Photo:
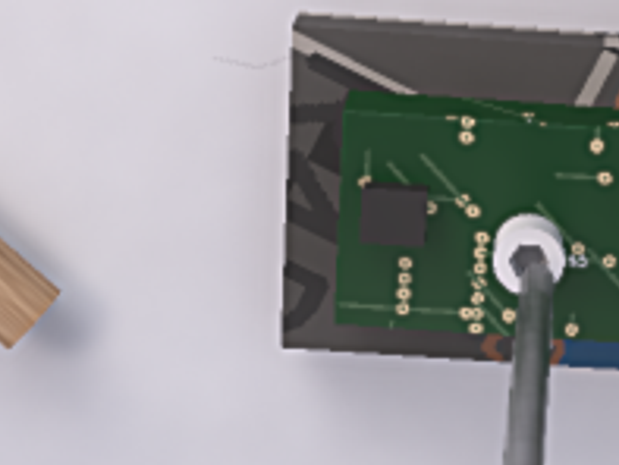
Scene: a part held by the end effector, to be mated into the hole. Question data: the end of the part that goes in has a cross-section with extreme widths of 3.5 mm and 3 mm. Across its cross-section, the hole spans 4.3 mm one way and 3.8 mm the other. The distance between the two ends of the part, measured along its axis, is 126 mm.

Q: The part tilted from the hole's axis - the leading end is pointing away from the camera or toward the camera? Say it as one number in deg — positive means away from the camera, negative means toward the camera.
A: 0

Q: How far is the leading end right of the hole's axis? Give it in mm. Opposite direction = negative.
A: 1.0

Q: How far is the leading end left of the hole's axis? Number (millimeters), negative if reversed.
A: -1.0

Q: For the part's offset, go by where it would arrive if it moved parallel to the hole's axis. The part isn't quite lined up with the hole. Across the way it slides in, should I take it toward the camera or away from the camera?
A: toward

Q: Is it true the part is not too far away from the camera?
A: No

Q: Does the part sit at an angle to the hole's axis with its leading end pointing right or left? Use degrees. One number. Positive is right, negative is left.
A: 1

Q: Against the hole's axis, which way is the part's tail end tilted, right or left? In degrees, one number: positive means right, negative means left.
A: -1
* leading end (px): (537, 276)
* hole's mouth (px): (528, 261)
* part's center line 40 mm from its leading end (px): (527, 415)
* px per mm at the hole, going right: 9.5
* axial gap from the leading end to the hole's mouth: 1.6 mm
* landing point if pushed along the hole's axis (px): (537, 271)
